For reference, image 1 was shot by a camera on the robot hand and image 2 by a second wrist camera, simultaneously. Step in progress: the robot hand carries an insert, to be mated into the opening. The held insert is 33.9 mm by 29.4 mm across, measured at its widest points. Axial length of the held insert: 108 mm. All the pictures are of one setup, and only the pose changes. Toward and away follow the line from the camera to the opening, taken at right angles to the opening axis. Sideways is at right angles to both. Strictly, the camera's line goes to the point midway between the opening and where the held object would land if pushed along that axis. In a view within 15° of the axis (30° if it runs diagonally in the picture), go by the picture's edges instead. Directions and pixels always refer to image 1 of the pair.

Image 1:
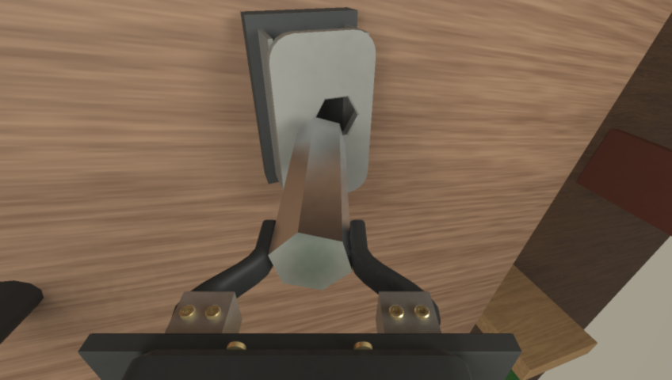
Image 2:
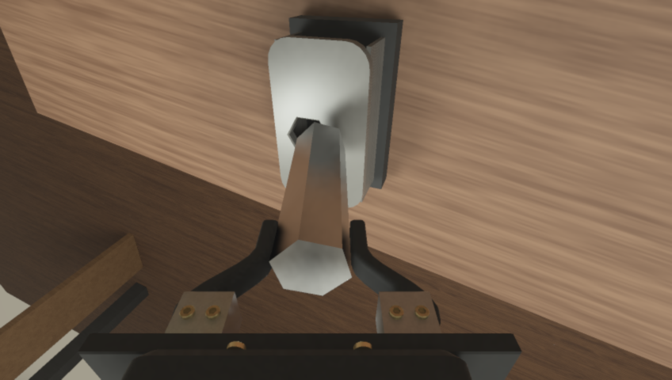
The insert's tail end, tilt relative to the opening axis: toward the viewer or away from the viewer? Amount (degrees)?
13° toward

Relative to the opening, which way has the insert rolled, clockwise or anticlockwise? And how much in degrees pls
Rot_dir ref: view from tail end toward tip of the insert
16° clockwise
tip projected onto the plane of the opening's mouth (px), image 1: [313, 129]

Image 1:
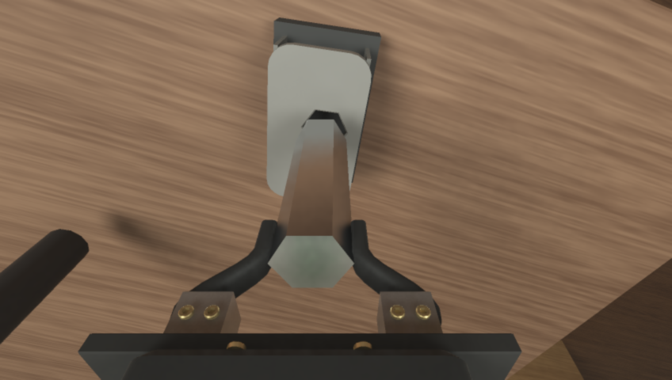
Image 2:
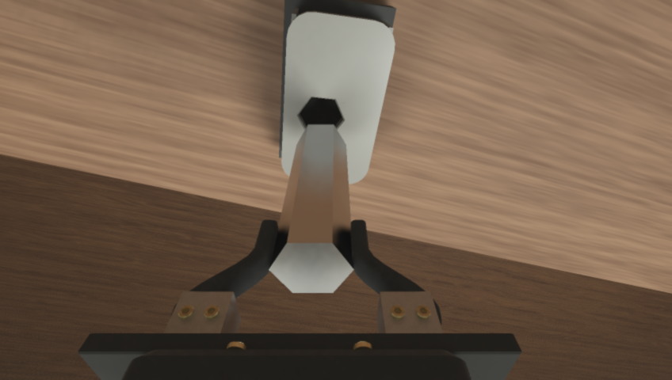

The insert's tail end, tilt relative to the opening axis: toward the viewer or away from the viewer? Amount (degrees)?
1° toward

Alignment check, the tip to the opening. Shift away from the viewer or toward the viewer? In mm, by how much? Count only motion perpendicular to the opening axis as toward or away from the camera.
6.8 mm away

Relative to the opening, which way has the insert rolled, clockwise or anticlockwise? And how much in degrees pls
7° anticlockwise
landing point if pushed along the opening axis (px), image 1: [324, 121]

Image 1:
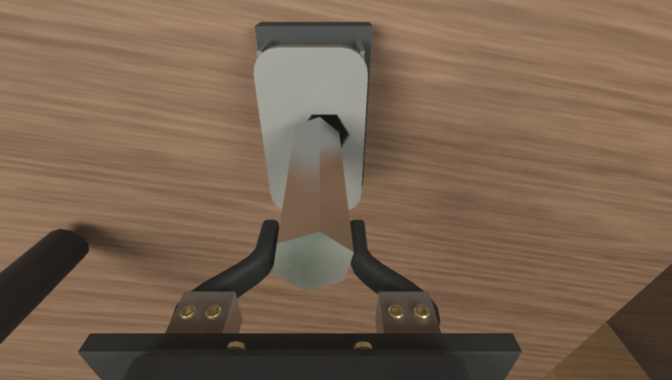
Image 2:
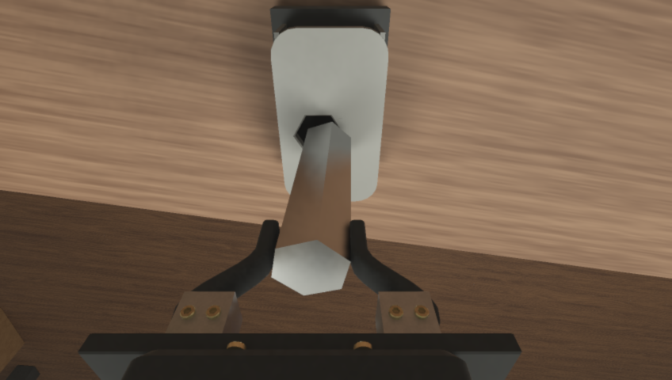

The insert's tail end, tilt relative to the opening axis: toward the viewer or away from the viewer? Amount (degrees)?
0°

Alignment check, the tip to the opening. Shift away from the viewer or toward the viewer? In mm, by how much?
0.6 mm away

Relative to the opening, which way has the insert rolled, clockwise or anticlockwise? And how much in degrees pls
18° anticlockwise
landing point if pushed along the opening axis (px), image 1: [316, 133]

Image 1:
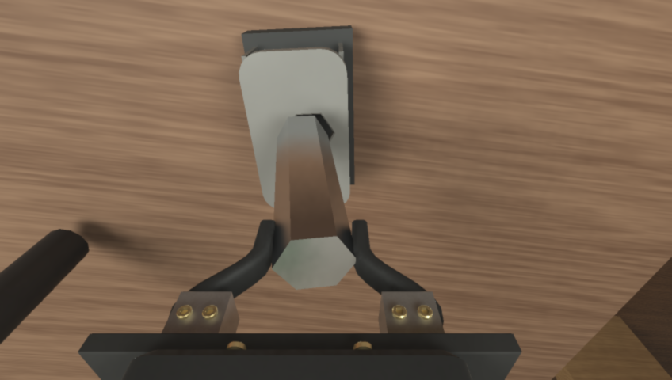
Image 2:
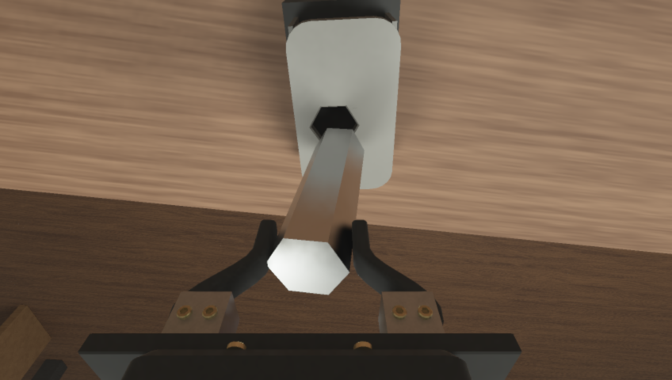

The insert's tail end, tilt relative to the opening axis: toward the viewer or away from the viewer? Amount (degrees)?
2° away

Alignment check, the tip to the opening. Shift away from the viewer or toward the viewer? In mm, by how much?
6.1 mm away

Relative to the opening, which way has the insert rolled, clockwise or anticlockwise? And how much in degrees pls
3° clockwise
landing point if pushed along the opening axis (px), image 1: [305, 124]

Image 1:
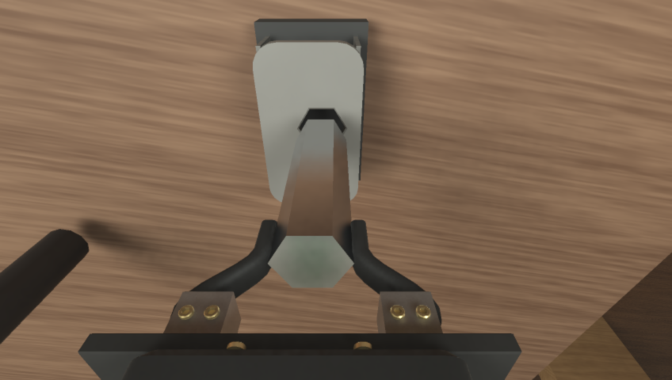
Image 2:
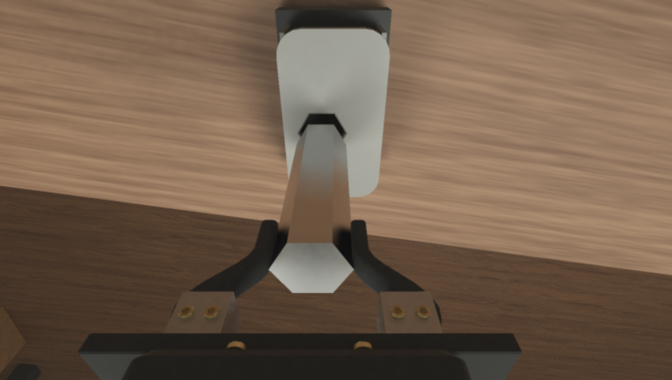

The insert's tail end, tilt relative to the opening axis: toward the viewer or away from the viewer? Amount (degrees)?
0°

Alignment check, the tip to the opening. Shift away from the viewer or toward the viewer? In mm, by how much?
0.0 mm

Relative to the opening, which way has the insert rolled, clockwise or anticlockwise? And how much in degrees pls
0°
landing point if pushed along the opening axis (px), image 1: [322, 128]
